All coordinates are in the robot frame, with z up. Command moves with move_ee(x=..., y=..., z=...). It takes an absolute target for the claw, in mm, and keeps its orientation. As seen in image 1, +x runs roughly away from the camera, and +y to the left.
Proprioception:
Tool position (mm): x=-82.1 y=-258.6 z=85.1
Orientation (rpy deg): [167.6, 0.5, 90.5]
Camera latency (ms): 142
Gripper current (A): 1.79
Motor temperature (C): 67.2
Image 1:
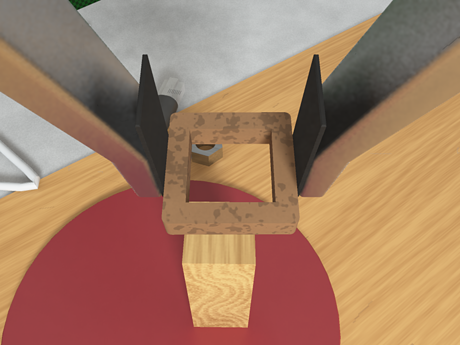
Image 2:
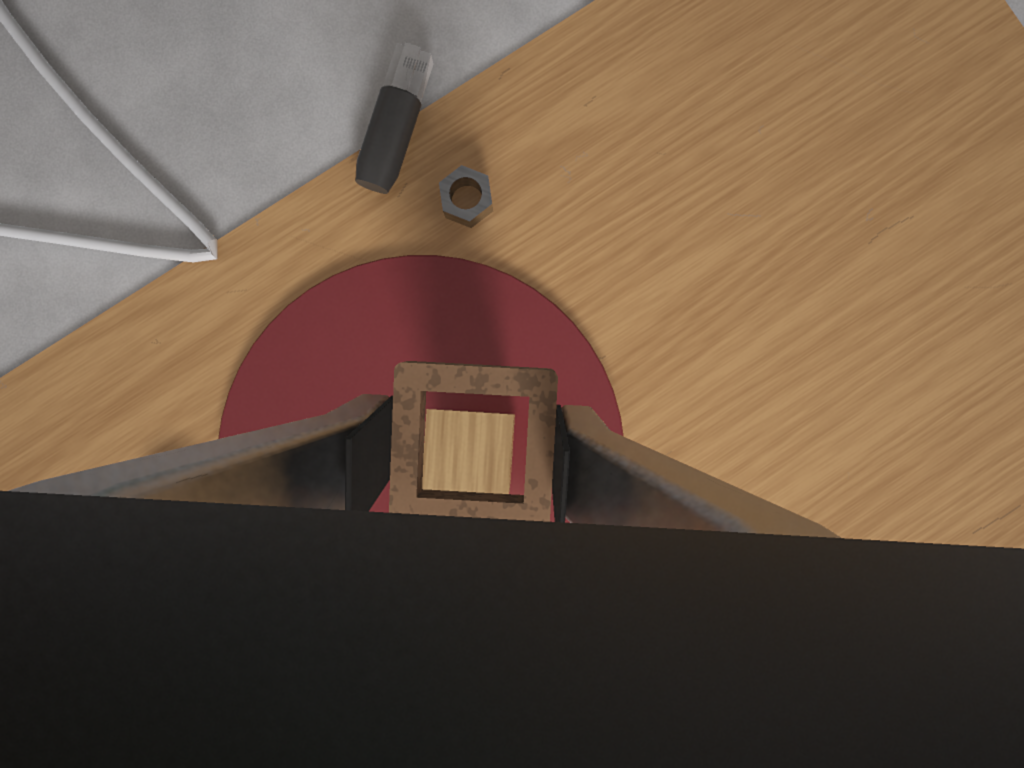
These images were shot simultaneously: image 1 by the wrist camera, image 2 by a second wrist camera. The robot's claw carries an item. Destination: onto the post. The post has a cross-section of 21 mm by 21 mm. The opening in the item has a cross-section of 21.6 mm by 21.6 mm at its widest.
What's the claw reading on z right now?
85.1 mm
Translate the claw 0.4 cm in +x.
move_ee(x=-78.1, y=-258.6, z=85.1)
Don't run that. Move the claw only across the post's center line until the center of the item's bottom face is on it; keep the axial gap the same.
move_ee(x=-86.5, y=-255.5, z=85.1)
